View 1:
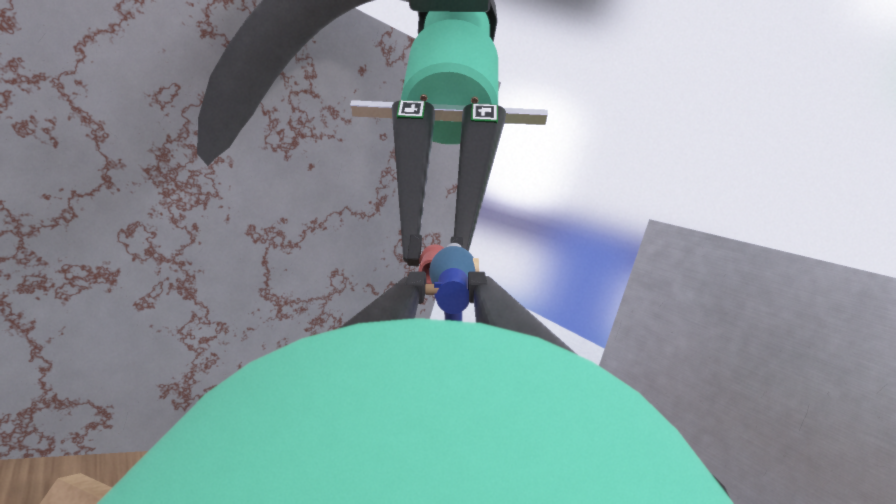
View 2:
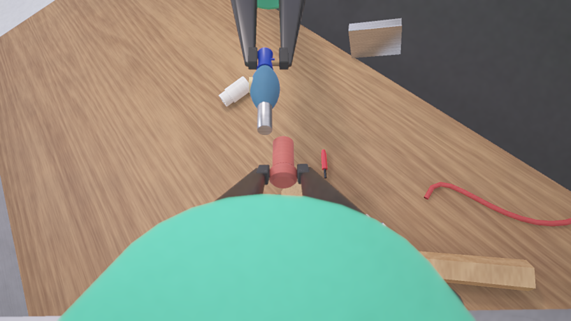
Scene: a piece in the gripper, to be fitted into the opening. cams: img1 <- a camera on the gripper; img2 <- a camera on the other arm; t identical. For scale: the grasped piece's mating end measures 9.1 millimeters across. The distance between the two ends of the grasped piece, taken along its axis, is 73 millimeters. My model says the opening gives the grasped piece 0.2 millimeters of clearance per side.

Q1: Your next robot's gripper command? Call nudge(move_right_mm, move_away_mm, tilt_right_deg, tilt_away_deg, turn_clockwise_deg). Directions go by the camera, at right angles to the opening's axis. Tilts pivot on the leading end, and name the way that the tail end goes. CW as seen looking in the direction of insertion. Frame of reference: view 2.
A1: nudge(11.2, 10.0, 1, 0, 0)
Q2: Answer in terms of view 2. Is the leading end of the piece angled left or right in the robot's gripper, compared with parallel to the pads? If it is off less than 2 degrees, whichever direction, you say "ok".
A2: ok
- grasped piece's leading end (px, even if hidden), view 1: (454, 252)
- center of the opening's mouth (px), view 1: (431, 271)
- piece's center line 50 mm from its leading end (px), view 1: (453, 279)
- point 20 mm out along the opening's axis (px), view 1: (428, 283)
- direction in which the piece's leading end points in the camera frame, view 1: [0.02, -0.21, 0.98]
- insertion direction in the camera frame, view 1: [0.04, -0.22, 0.98]
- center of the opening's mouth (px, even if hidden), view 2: (283, 142)
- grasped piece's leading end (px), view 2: (264, 130)
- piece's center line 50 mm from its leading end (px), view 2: (265, 75)
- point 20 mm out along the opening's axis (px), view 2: (283, 118)
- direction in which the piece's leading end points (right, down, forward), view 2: [0.03, 0.81, -0.59]
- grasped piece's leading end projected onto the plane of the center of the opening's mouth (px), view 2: (264, 131)
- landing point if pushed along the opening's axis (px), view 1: (454, 251)
